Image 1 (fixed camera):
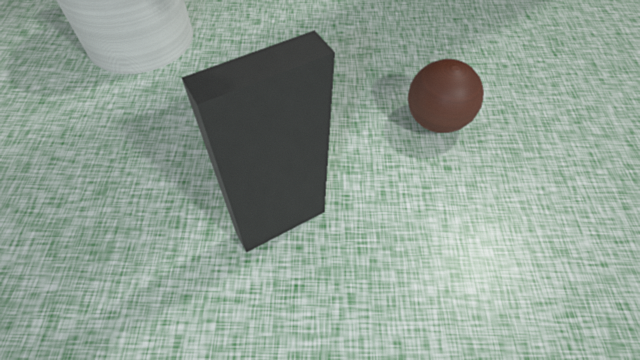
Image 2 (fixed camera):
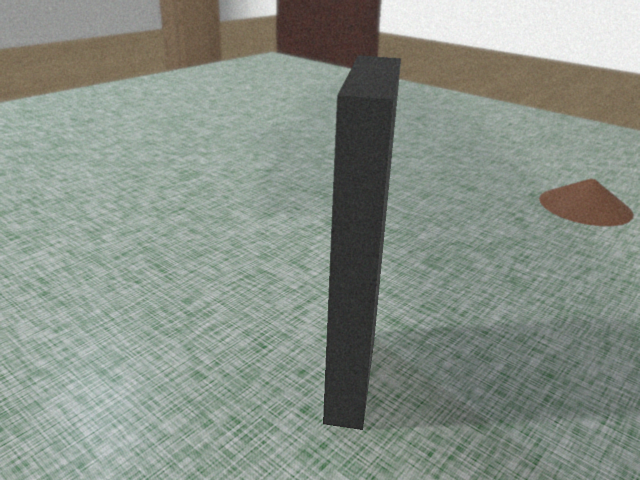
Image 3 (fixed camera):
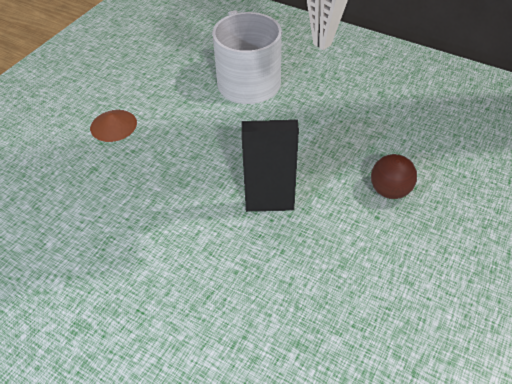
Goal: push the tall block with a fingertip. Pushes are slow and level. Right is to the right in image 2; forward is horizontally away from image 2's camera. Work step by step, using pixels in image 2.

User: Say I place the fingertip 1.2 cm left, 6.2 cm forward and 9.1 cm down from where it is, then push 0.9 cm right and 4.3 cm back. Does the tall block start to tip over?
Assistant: Center of mass: (360, 248)
Path: (317, 82) to (352, 122)
The push is 11.0 cm up, and the edge of the base is 0.8 cm past the center of mass.
Tipping takes table friction over about 0.1, and most tables have more.
Answer: Yes.
